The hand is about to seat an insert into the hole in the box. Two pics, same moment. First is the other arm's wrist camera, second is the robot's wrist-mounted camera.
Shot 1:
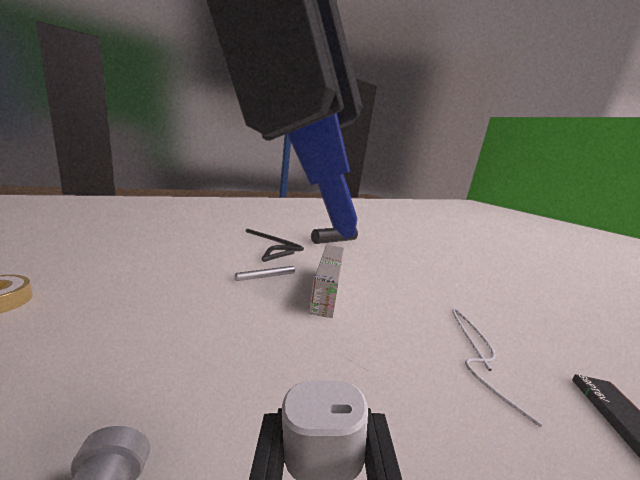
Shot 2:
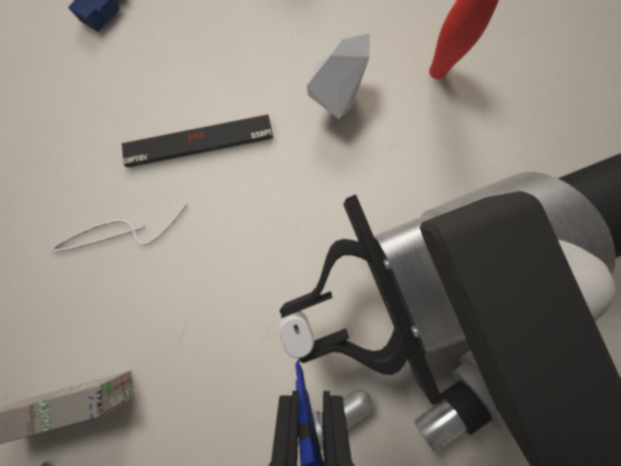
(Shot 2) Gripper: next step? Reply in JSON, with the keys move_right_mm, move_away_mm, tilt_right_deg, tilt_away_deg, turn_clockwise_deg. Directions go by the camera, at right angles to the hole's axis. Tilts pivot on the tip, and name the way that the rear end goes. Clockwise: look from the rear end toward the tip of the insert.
{"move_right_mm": -1.1, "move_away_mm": 1.1, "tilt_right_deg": -7, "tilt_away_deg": -18, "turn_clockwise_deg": 0}
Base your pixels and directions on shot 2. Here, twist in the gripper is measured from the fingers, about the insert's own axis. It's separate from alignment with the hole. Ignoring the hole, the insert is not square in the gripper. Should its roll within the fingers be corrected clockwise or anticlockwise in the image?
Clockwise
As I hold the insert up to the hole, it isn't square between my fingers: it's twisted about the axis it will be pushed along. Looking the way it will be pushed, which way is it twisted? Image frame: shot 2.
Counterclockwise
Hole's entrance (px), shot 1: (340, 408)
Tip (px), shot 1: (349, 236)
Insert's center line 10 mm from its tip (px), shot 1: (331, 183)
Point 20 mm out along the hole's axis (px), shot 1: (342, 335)
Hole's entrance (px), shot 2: (296, 329)
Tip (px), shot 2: (298, 362)
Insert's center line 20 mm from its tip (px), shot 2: (305, 414)
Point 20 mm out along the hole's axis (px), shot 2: (296, 343)
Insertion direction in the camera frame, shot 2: [-0.03, 0.06, 1.00]
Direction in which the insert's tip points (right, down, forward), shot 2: [-0.15, -0.26, 0.96]
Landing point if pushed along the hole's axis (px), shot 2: (299, 327)
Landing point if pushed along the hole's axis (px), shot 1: (343, 414)
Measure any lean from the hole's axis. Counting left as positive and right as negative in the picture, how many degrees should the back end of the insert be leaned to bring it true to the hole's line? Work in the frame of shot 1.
-20°
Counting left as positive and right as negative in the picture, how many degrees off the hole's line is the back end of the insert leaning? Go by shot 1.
20°
